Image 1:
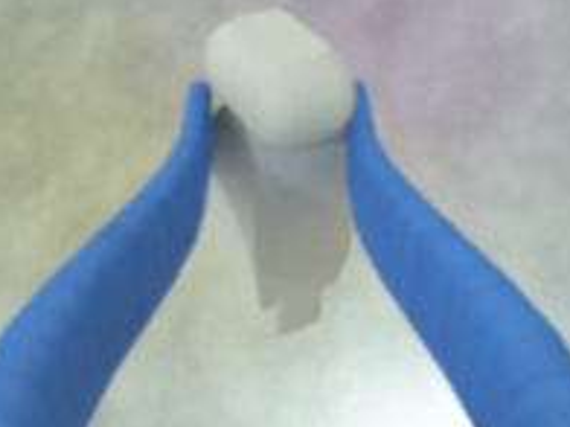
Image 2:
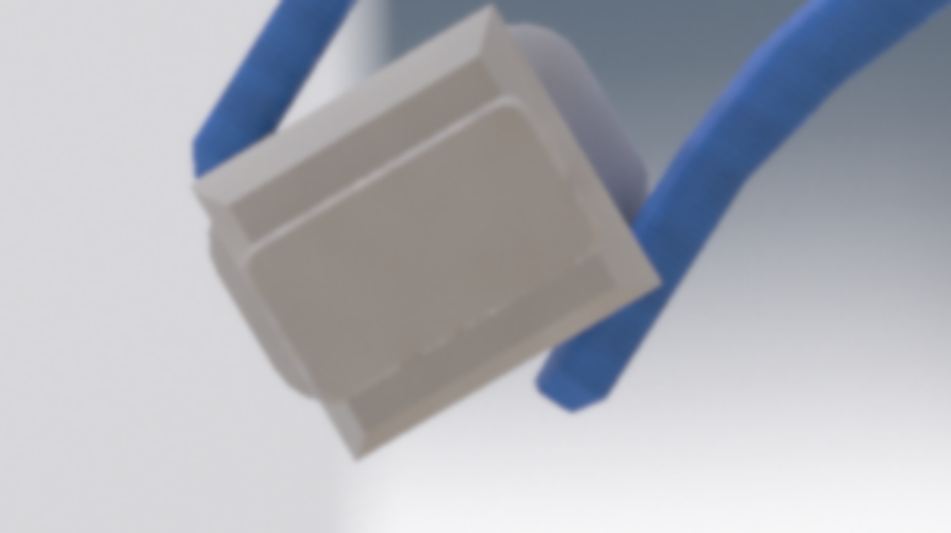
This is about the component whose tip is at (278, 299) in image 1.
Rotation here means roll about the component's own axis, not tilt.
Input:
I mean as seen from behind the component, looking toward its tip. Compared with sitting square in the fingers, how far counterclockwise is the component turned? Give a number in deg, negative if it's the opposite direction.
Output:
27
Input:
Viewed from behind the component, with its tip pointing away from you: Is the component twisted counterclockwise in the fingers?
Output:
yes
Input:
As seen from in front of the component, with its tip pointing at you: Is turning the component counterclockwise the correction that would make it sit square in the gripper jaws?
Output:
yes
